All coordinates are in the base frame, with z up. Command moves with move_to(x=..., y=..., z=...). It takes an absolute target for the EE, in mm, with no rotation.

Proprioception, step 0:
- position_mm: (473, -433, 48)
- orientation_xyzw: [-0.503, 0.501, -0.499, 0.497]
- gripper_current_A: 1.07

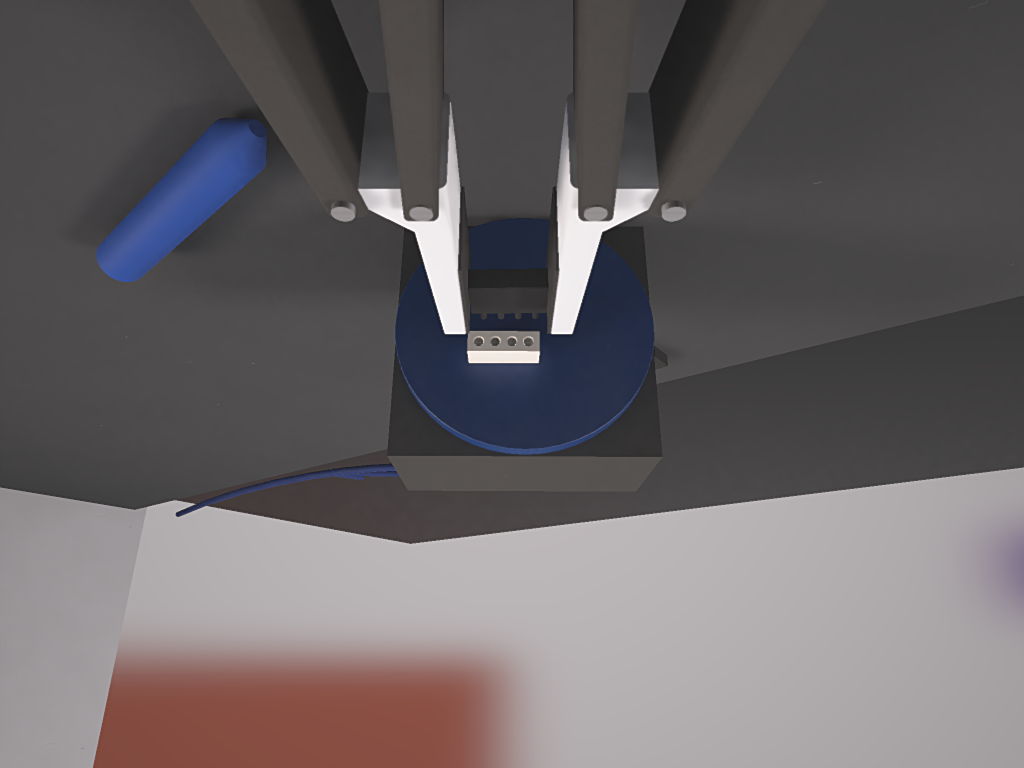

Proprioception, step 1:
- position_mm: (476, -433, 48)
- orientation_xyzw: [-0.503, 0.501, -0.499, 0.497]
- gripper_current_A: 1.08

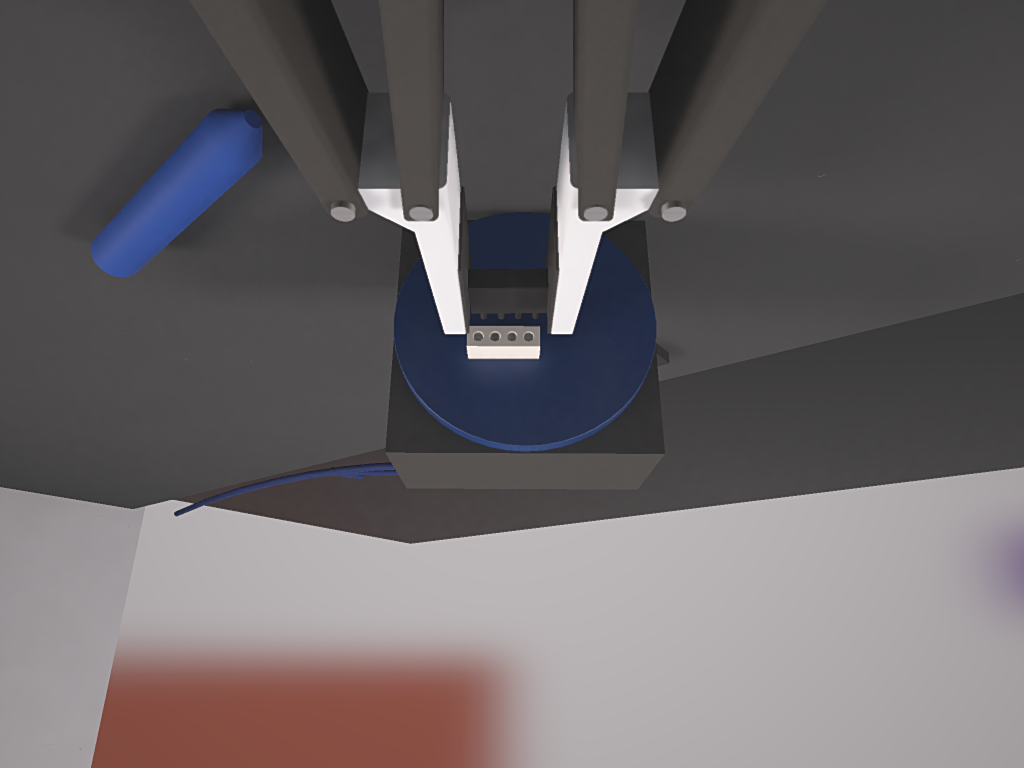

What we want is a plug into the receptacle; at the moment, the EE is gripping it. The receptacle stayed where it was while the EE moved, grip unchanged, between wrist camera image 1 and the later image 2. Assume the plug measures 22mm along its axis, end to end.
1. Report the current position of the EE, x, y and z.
(476, -433, 48)
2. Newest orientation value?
[-0.503, 0.501, -0.499, 0.497]
